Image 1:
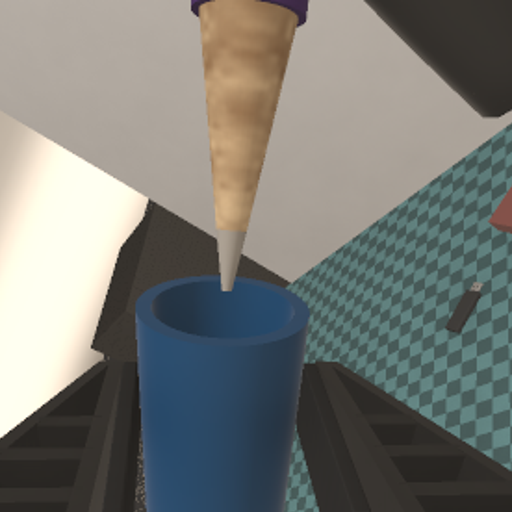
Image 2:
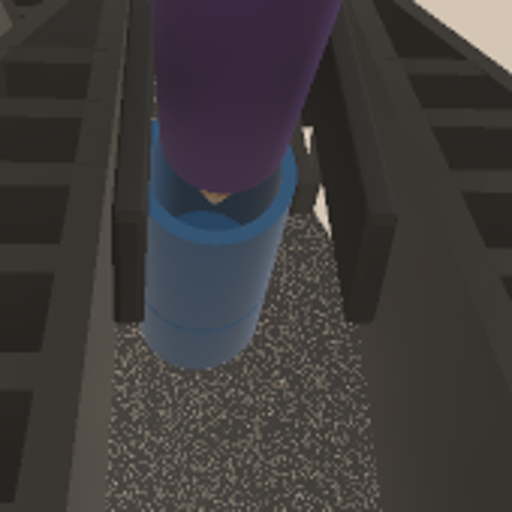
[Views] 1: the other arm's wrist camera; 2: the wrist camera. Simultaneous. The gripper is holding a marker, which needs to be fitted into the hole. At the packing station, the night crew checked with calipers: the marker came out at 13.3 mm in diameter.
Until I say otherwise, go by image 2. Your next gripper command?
Swing the marker's back end 13 degrees farther from the camera, pivoting on its leading end. Move the marker 4.8 mm farther from the camera. Then slide it straight in.
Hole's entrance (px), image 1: (222, 306)
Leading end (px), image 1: (226, 290)
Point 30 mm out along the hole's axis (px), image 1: (233, 19)
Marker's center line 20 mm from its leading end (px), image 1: (240, 123)
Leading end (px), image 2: (214, 199)
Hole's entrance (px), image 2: (215, 168)
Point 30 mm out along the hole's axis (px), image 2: (231, 39)
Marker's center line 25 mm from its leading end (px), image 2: (222, 147)
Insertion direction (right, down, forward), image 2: [-0.11, 0.54, 0.83]
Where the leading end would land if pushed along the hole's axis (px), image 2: (214, 200)
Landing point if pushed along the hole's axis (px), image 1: (226, 292)
